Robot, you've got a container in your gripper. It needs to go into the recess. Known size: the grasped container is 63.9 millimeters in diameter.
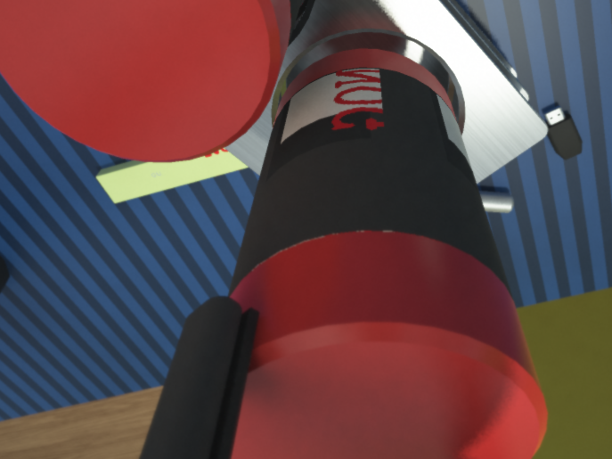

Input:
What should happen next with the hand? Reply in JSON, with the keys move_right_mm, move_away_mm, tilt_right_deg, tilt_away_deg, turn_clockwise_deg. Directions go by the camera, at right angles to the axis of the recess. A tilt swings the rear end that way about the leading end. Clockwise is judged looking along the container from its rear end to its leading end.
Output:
{"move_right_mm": 1.3, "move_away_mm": 0.6, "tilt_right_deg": 0, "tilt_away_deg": 0, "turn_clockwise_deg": 0}

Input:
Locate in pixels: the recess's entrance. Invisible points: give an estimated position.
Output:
[368, 121]

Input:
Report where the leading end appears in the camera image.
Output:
[365, 129]

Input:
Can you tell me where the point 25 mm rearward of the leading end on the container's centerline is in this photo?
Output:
[366, 169]

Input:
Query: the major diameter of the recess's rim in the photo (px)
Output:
183

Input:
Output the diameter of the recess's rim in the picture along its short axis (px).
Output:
159

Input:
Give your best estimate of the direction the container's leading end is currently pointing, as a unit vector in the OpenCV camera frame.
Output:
[-0.01, -0.54, 0.84]

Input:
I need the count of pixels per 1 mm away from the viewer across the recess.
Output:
2.3

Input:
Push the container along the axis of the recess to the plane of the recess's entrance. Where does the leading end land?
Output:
[365, 120]

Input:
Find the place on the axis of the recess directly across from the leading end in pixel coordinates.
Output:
[368, 131]

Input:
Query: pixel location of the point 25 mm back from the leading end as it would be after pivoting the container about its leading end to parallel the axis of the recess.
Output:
[365, 169]

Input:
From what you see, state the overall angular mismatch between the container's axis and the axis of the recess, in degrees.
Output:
0
